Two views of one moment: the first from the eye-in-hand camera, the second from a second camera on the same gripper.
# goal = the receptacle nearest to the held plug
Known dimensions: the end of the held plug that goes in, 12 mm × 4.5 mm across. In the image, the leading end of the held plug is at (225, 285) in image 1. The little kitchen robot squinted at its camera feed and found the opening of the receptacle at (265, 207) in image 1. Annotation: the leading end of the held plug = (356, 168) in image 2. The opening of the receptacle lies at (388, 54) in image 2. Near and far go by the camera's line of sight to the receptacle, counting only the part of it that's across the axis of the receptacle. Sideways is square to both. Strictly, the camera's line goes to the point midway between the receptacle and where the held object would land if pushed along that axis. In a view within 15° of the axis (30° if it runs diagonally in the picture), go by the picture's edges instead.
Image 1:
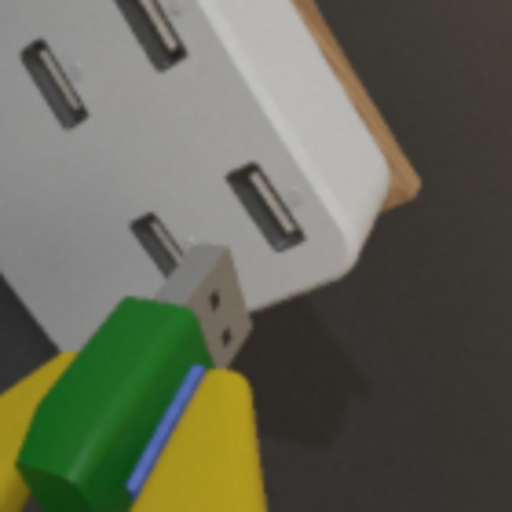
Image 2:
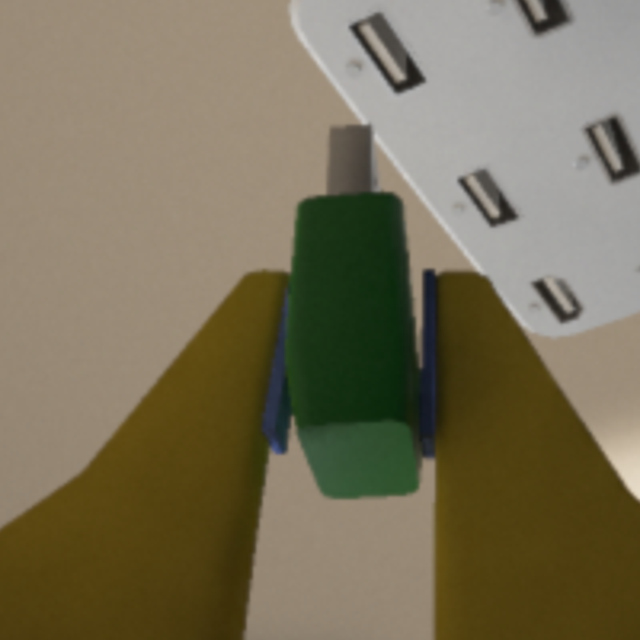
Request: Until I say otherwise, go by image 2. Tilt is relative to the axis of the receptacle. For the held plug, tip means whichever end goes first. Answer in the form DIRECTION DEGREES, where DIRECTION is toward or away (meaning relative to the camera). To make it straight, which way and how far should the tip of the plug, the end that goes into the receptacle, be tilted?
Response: toward 4
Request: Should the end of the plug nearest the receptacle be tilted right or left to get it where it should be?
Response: right
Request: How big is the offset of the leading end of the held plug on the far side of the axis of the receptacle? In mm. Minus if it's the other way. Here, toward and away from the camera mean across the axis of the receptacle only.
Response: 1.4
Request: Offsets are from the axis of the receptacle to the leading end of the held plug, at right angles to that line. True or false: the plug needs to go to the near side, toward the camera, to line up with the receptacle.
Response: True
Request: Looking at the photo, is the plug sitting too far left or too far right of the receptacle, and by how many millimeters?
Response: Too far left, 2.2 mm
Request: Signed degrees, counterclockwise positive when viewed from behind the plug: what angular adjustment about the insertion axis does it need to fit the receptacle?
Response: +25
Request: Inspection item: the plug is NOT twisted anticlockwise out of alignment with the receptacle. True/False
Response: True
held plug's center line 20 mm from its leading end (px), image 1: (141, 405)
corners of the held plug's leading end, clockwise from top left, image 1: (196, 240), (230, 244), (253, 327), (221, 322)
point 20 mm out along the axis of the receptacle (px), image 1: (208, 291)
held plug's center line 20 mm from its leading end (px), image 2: (358, 315)
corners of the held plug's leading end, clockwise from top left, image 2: (328, 125), (372, 122), (383, 208), (342, 211)
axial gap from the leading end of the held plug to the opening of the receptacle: 19.8 mm
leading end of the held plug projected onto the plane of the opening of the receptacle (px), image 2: (370, 61)
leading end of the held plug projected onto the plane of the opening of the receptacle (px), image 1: (281, 202)
